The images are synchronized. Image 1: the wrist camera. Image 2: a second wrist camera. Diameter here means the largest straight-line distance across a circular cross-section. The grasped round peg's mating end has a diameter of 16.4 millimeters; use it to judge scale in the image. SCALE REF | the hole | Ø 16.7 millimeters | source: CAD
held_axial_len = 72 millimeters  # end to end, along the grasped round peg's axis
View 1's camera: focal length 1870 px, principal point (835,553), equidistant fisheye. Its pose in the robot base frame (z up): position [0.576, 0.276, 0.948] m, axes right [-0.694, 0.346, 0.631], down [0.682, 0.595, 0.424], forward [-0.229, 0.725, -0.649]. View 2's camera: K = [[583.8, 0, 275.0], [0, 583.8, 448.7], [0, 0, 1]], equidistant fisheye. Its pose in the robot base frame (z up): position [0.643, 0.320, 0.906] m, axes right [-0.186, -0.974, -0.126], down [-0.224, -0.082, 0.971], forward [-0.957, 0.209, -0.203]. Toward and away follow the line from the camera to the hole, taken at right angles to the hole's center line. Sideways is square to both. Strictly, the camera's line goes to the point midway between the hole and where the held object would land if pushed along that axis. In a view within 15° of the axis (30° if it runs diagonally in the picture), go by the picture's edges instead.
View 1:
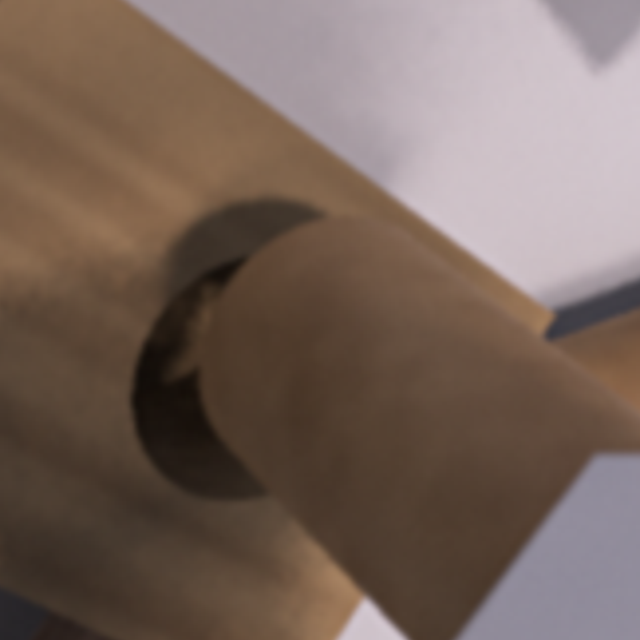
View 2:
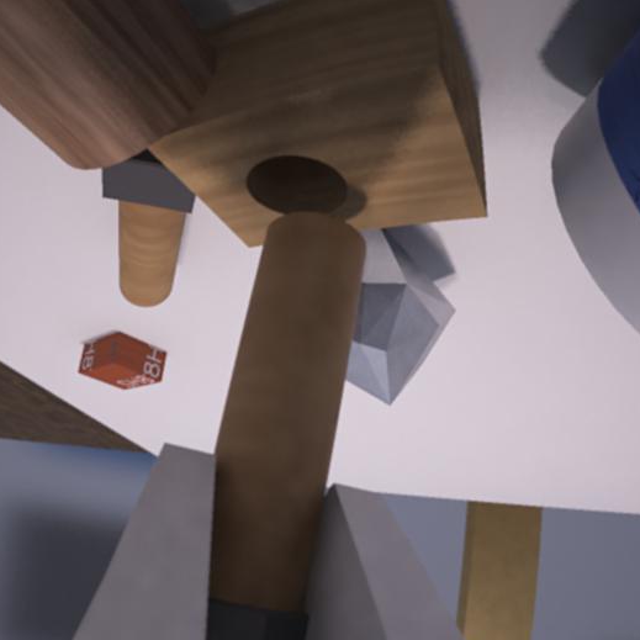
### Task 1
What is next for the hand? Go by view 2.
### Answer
Tilt the grasped round peg's tail end 4° right, pivoting on its tip. Shift the grasped round peg 0.0043 m left and 0.0031 m closer to the camera. Then slide it straight in.
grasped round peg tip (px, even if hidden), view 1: (319,340)
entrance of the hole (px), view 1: (253,380)
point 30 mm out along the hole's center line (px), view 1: (486,589)
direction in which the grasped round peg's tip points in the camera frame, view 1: [-0.63, -0.48, 0.61]
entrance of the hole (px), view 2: (296,188)
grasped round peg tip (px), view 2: (317,238)
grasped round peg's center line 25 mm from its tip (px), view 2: (288,380)
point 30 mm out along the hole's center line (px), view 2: (273,355)
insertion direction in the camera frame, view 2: [0.13, -0.97, 0.20]
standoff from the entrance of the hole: 0.0075 m
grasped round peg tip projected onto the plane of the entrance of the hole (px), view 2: (321,202)
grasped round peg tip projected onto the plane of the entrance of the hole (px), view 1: (269,300)

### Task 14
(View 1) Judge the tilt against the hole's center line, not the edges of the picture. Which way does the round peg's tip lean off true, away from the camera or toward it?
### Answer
Toward

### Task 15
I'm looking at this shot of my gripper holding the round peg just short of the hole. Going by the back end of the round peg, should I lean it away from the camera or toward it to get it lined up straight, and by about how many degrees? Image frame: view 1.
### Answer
Toward the camera, 4°
